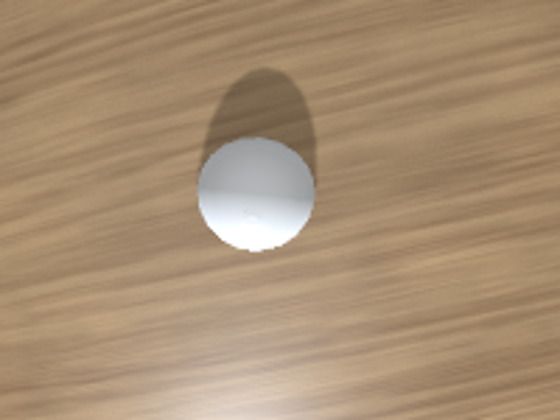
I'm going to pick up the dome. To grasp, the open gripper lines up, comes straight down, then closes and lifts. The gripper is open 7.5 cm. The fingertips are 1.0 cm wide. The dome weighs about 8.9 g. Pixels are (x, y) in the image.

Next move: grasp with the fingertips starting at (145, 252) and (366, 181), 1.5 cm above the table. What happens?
It slips out of the fingers as they lift.
